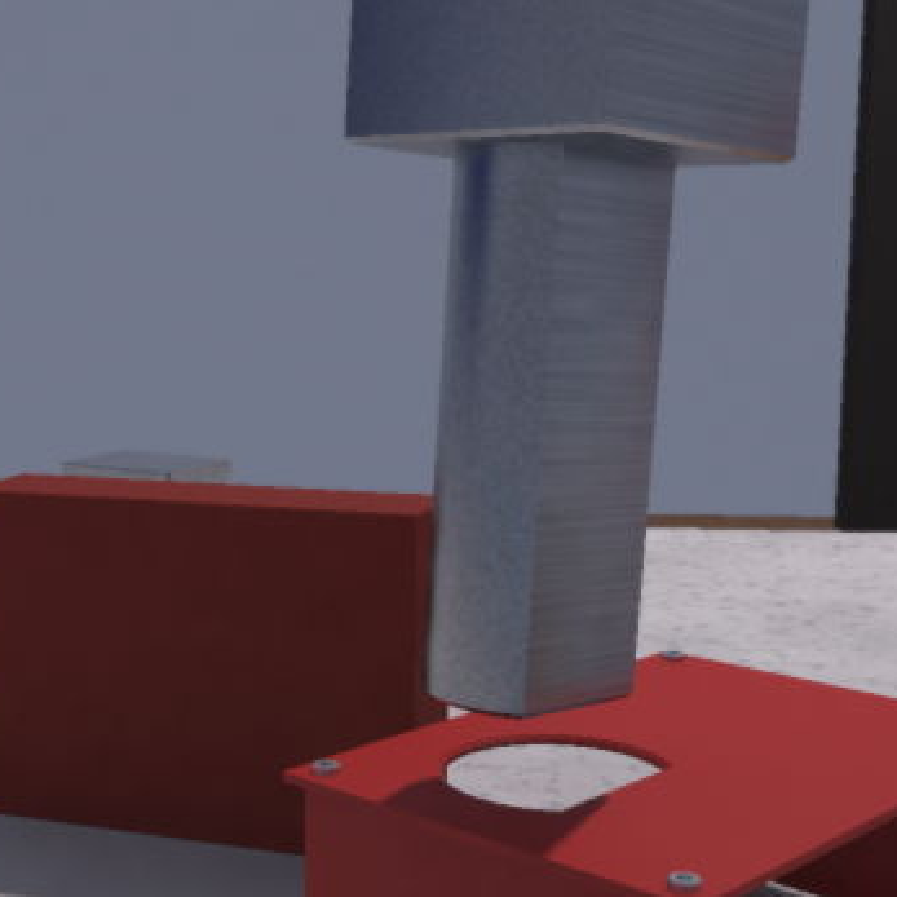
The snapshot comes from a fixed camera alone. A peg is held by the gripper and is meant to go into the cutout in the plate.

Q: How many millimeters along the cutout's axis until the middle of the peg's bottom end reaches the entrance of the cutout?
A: 16.8 mm
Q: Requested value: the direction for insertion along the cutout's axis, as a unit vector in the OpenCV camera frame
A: [0.01, 0.98, 0.19]
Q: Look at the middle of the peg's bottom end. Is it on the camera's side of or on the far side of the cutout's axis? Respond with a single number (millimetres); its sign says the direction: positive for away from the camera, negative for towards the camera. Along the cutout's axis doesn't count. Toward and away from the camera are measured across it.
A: -11.8
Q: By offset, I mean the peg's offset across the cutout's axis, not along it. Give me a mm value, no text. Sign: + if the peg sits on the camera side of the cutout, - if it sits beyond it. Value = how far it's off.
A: 11.8
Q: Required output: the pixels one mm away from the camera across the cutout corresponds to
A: 1.8
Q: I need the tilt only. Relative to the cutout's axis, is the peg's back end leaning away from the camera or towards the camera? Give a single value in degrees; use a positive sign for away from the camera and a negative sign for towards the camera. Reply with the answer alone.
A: 4
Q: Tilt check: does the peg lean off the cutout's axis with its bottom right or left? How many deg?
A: 3° left
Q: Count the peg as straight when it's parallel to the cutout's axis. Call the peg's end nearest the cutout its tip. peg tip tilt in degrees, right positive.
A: -3
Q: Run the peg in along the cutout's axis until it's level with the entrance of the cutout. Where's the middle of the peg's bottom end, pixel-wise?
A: x=527, y=790
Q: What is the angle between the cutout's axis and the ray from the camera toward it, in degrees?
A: 72
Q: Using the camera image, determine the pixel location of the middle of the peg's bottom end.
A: x=529, y=697
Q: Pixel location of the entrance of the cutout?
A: x=556, y=769
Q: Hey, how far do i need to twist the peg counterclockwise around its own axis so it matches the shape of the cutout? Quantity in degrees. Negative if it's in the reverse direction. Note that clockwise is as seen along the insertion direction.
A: 0
